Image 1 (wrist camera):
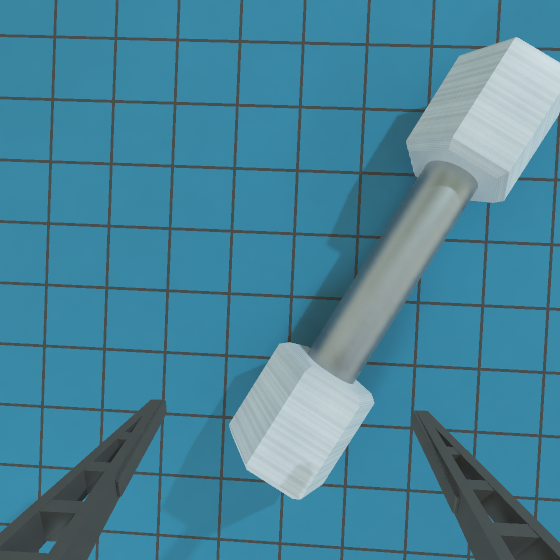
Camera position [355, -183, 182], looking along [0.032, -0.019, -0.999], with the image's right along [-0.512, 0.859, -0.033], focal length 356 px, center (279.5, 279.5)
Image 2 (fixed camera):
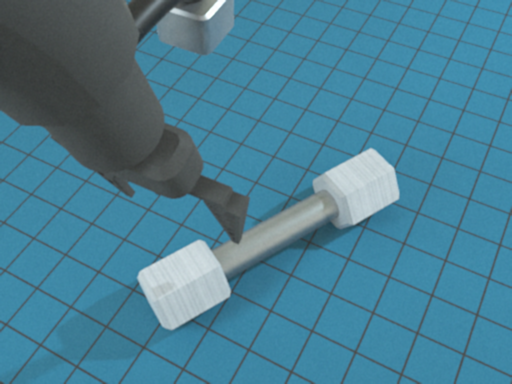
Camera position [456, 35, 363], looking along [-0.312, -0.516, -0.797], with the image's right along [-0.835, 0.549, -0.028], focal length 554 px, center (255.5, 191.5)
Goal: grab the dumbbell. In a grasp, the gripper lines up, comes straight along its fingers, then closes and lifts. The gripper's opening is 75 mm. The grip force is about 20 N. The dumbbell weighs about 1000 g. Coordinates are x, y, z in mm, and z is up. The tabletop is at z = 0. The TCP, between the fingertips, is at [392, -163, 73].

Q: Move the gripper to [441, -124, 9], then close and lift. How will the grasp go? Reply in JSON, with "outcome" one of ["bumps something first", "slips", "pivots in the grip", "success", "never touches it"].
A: {"outcome": "never touches it"}

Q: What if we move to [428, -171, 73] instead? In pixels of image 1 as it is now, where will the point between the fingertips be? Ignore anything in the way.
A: [204, 497]

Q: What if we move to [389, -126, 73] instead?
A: [395, 465]

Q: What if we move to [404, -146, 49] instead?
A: [309, 438]

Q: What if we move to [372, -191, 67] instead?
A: [245, 309]
